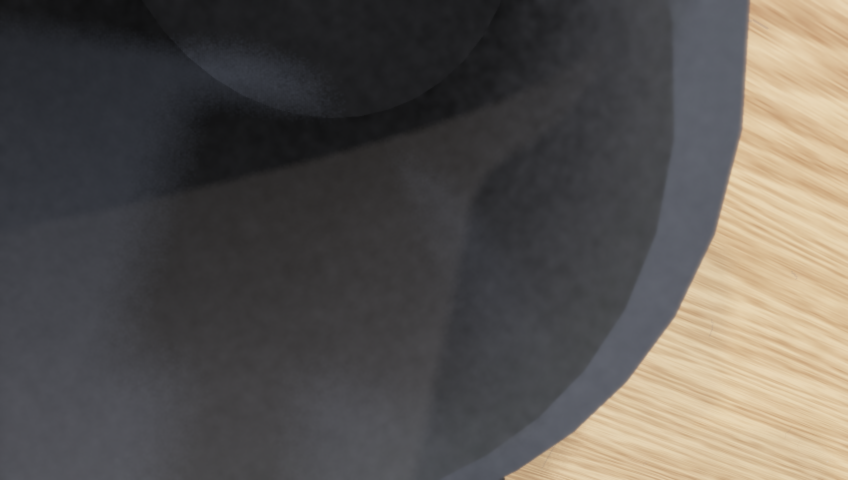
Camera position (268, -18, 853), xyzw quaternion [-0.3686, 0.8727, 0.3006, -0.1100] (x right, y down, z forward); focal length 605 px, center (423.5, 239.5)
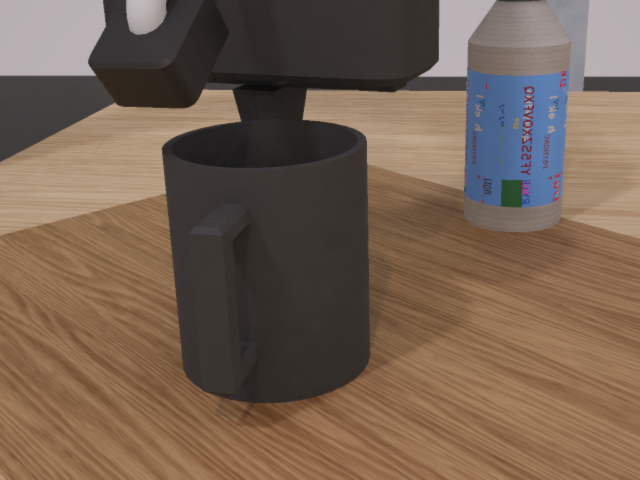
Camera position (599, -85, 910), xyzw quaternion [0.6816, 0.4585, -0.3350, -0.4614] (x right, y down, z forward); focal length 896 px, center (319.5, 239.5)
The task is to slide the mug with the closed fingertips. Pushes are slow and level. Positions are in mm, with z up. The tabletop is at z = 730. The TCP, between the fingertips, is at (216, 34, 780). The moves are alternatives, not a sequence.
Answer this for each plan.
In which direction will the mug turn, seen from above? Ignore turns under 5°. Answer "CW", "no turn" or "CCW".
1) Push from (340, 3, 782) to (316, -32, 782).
CW
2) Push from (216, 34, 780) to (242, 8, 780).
CCW
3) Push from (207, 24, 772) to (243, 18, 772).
no turn
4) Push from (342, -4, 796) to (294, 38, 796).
CCW
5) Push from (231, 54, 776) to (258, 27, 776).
no turn
